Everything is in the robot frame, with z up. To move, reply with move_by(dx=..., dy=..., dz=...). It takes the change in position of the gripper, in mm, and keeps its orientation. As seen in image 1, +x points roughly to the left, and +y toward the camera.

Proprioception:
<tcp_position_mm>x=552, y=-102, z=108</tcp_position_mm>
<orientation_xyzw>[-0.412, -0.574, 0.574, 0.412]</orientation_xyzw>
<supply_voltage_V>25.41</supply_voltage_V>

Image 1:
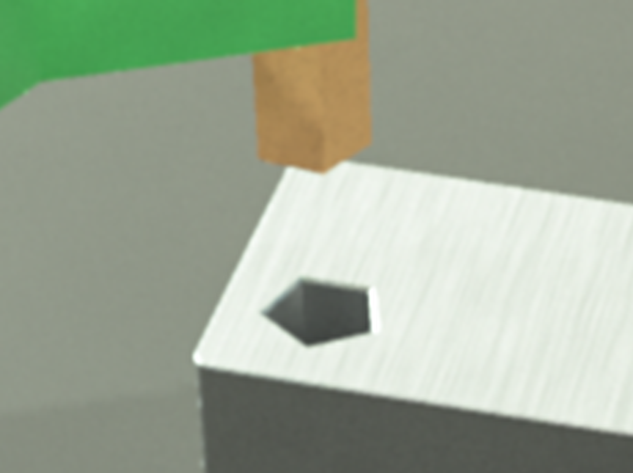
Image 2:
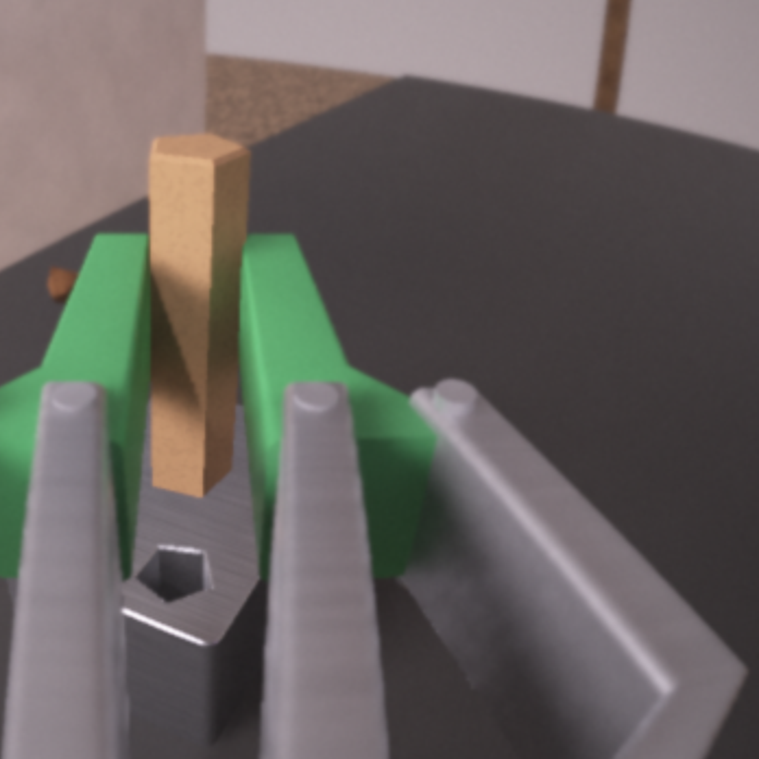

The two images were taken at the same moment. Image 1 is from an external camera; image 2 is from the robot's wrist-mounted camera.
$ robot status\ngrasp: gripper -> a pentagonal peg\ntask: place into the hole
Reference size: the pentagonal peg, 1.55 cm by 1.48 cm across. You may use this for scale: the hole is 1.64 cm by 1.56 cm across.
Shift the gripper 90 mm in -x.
move_by(dx=-90, dy=0, dz=0)
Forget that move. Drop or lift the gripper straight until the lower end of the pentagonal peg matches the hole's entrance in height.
move_by(dx=0, dy=0, dz=-30)
